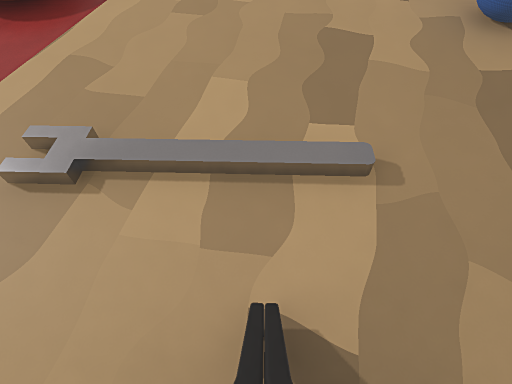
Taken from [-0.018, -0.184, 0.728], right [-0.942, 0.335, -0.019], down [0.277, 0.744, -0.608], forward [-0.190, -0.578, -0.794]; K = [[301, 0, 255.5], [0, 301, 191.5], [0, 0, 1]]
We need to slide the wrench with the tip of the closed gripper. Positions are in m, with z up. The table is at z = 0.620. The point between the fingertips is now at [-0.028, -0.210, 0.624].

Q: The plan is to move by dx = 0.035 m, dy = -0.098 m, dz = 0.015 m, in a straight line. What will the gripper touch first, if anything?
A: Nothing
